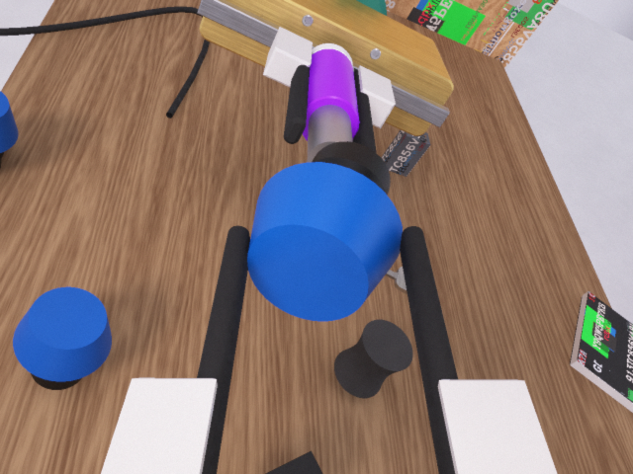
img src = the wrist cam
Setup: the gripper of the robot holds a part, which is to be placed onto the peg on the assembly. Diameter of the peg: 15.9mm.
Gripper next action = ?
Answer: Tilt the part's back end 15° to the right, pivoting on its leading end. Shift the part 5.8 mm to the left and 3.1 mm further from the camera. Then guide it straight on.
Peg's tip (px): (330, 162)
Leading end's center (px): (349, 177)
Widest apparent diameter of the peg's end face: 48 px
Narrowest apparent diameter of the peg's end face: 41 px
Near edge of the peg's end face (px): (329, 141)
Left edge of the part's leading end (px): (310, 174)
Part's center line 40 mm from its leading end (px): (313, 258)
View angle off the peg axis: 30°
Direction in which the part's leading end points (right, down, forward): [0.28, -0.61, 0.74]
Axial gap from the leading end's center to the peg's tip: 15.0 mm
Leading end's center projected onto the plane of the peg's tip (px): (347, 153)
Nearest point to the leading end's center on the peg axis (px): (331, 187)
